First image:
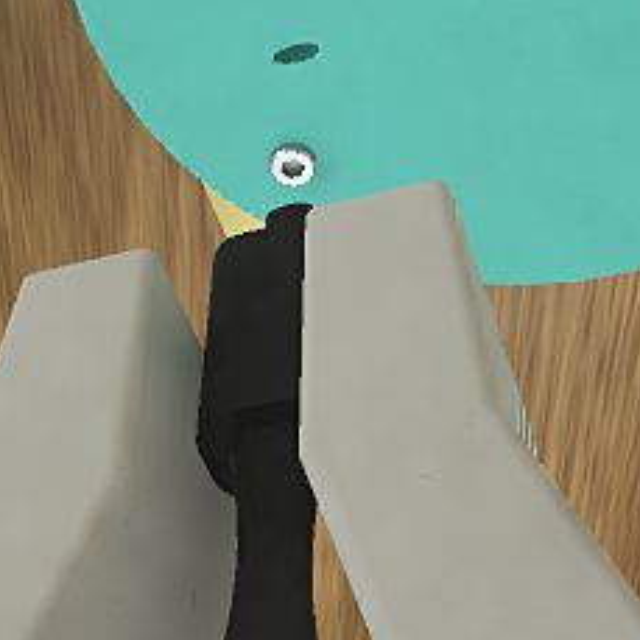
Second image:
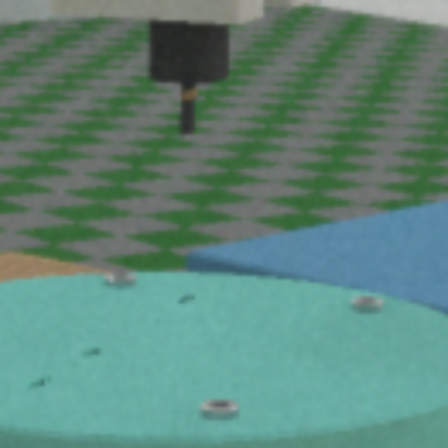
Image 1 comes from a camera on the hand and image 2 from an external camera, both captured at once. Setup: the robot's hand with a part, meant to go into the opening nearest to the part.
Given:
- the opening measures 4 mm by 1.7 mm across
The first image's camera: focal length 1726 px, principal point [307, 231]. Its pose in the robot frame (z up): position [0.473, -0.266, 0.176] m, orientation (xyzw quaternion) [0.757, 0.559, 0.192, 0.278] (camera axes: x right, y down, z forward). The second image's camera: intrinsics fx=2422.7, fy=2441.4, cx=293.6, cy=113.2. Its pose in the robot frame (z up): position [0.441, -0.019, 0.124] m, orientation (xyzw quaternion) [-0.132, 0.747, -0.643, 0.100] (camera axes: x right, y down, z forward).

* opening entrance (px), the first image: [296, 55]
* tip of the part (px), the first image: [289, 211]
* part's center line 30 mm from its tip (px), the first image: [276, 522]
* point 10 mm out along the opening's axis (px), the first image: [293, 126]
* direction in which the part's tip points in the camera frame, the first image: [0.02, -0.64, 0.77]
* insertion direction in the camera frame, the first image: [0.02, -0.64, 0.77]
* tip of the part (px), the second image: [187, 133]
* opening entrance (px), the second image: [185, 298]
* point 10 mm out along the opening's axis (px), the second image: [186, 219]
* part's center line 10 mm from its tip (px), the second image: [188, 52]
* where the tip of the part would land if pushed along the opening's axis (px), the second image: [185, 298]
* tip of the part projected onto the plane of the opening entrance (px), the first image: [296, 55]
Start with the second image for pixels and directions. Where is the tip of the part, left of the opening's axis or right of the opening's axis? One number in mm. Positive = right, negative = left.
0
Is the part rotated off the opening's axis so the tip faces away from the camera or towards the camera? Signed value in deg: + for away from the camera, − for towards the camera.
0
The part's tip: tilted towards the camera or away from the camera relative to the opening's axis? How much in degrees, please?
0 degrees
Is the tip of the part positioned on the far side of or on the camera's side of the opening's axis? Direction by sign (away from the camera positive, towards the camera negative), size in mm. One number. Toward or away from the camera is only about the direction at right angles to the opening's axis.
0
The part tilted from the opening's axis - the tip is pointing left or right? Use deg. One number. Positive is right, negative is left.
0
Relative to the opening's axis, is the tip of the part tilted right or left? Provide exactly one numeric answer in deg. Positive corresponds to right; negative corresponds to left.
0
